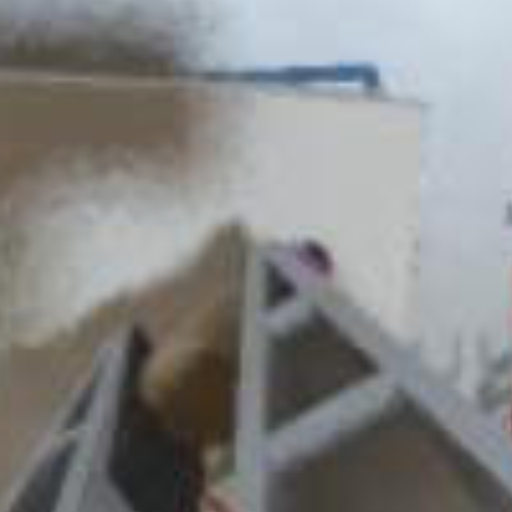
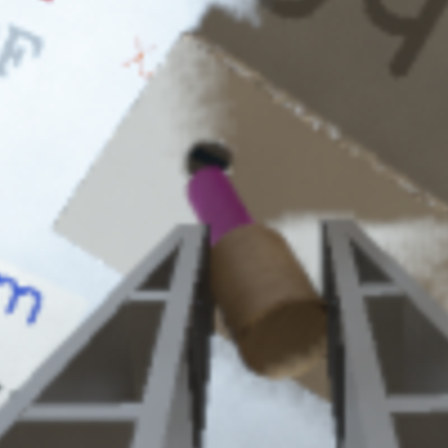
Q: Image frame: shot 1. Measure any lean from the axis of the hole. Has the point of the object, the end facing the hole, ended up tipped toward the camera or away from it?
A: Away from it
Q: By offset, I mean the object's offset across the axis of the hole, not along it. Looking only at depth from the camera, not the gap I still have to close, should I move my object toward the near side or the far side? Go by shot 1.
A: Toward the far side.
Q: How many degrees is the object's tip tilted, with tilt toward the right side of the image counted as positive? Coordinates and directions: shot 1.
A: 19.7°
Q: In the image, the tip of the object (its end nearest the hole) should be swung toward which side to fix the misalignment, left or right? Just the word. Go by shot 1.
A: left
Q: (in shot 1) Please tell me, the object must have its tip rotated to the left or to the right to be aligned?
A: To the left.
